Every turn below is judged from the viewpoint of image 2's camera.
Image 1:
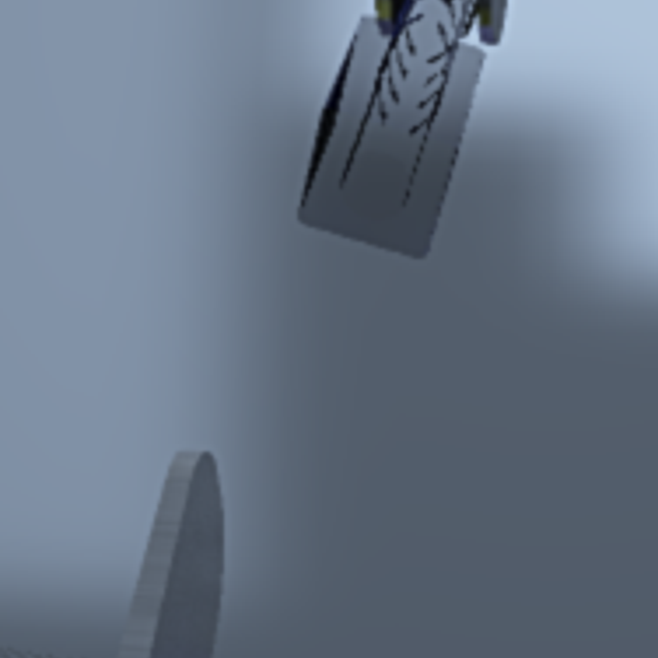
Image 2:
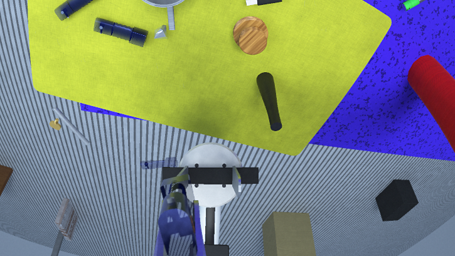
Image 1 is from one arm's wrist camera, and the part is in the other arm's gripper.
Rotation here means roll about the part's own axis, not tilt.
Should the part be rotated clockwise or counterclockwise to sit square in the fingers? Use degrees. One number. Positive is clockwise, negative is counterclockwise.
+15

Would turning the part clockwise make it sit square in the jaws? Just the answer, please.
Yes
